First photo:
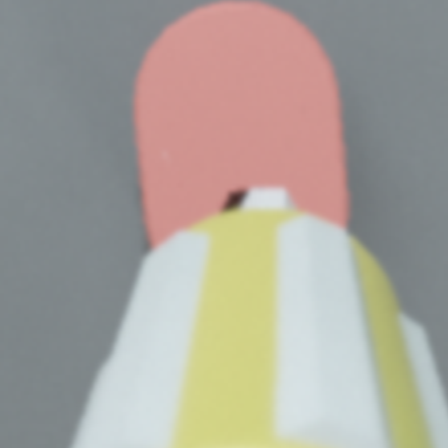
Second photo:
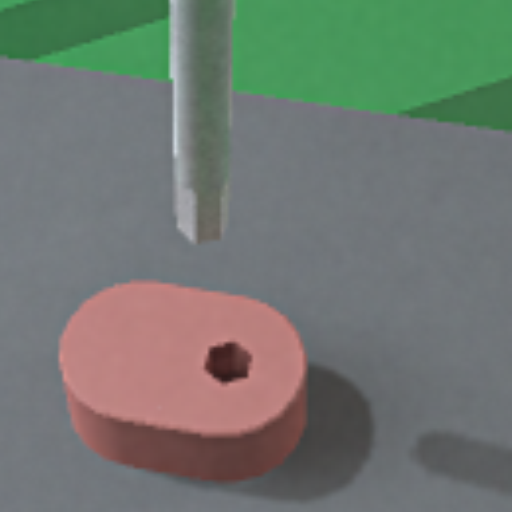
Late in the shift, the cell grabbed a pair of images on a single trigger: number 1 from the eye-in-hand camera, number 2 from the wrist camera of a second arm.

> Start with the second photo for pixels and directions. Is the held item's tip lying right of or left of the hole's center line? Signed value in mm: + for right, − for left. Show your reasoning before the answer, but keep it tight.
Tip at (202, 224), hole at (228, 362)
Gap along the axis ≈ 25.0 mm
Pushed straight in, it lands at (210, 343)
Its miss has a component of 16.3 px left
Scale that way ≈ 8.08 px/mm
Offset = 16.3 / 8.08 = 2.0 mm
=> -2.0
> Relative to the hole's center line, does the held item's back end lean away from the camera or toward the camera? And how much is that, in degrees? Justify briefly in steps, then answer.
Tip at (202, 224)
30 mm back along its center line: (202, 49)
If it were straight, that would be at (190, 45)
The difference has a component of 4.3 px toward the camera
At about 8.0 px/mm, that's 4.3 / 8.0 = 0.5 mm
Its back end leans asin(0.5 / 30) = 1° that way, so its tip points away from the camera
=> Toward, 1 degree
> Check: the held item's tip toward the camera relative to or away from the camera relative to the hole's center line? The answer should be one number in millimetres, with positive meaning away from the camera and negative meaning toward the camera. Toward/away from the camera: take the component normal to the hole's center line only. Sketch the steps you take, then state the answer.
Tip at (202, 224), hole at (228, 362)
Gap along the axis ≈ 25.0 mm
Pushed straight in, it lands at (210, 343)
Its miss has a component of 20.5 px away from the camera
Scale that way ≈ 6.91 px/mm
Offset = 20.5 / 6.91 = 3.0 mm
=> 3.0
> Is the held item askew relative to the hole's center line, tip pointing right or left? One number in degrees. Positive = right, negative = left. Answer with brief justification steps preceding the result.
Tip at (202, 224)
30 mm back along its center line: (202, 49)
If it were straight, that would be at (190, 45)
The difference has a component of 11.0 px right
At about 10.14 px/mm, that's 11.0 / 10.14 = 1.1 mm
Its back end leans asin(1.1 / 30) = 2° that way, so its tip points left
=> -2
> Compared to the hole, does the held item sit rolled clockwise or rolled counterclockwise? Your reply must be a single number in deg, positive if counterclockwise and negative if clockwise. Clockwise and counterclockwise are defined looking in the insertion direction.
-5
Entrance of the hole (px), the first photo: (248, 217)
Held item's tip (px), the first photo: (268, 218)
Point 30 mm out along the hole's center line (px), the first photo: (244, 260)
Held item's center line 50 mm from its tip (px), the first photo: (264, 345)
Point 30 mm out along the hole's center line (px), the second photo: (220, 218)
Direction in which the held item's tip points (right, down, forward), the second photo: [0.02, 0.41, 0.91]
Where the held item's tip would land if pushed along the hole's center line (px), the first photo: (268, 187)
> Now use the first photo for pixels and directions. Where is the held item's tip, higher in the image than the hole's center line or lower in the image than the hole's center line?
Higher
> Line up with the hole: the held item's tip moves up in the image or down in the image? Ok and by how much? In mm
Down, 2.9 mm
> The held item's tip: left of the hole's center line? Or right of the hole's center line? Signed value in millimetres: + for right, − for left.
2.1
